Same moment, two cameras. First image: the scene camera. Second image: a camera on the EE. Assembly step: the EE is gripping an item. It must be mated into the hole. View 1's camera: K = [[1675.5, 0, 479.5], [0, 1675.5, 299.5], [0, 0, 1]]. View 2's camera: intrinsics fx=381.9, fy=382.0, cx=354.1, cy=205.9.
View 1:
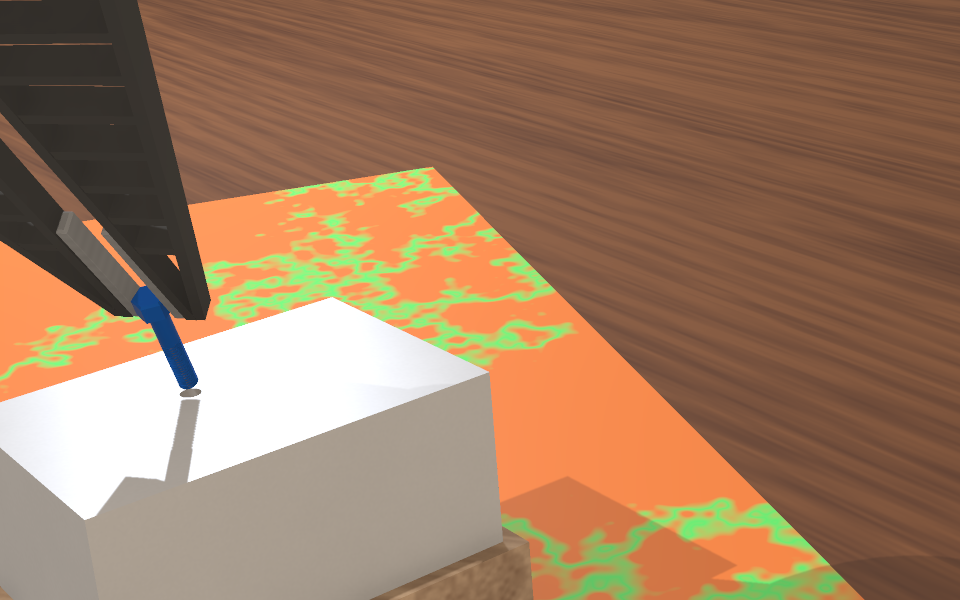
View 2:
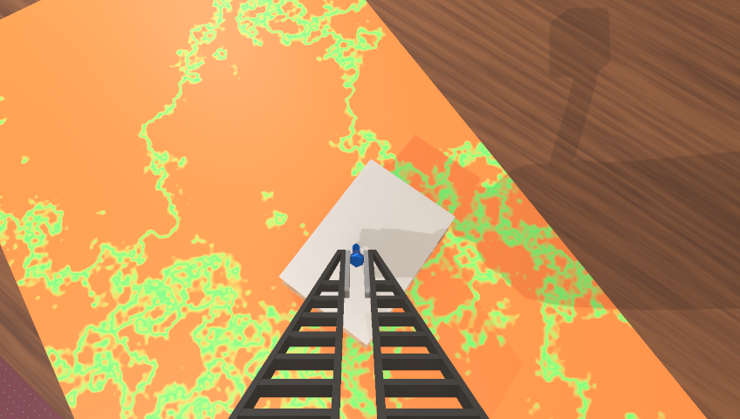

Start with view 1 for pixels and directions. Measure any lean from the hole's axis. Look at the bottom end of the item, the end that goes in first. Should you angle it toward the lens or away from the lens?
toward
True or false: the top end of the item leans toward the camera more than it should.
True
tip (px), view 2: [356, 247]
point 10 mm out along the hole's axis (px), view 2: [356, 244]
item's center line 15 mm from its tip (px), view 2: [356, 255]
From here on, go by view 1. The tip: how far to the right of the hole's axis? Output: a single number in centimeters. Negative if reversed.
0.00
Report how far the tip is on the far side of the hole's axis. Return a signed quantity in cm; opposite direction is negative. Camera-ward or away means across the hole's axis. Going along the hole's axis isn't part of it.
0.00
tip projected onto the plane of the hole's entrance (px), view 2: [356, 247]
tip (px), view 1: [188, 382]
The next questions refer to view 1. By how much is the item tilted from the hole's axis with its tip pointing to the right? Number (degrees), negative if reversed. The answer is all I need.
+11
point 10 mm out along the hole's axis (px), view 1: [183, 345]
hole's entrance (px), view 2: [356, 247]
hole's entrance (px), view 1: [190, 393]
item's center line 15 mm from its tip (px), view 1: [164, 329]
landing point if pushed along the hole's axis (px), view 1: [190, 393]
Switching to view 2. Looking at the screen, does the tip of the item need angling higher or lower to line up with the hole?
Lower
